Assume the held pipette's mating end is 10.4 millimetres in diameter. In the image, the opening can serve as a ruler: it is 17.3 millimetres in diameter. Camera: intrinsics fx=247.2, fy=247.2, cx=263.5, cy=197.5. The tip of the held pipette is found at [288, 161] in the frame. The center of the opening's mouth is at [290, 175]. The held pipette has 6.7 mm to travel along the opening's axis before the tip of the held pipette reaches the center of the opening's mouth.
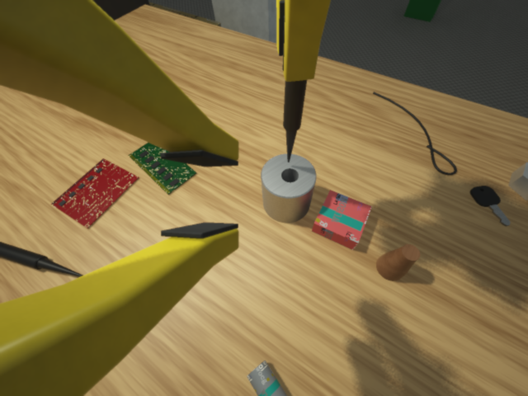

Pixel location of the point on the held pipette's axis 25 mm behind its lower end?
[290, 145]

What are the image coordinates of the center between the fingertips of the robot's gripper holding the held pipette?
[294, 61]

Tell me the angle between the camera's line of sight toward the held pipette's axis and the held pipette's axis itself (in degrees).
35 degrees

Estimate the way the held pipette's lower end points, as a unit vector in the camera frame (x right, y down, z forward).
[0.03, 0.44, 0.90]

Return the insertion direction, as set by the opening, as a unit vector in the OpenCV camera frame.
[0.04, 0.52, 0.85]

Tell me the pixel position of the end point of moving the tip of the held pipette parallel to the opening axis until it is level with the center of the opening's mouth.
[288, 165]

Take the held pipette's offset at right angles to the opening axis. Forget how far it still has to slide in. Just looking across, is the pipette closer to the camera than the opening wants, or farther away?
farther away

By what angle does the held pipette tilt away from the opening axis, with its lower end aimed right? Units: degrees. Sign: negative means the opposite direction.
-1

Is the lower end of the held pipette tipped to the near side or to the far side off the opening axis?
far side

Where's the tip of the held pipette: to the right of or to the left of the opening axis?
left

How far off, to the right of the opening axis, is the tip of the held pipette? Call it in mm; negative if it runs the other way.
-2
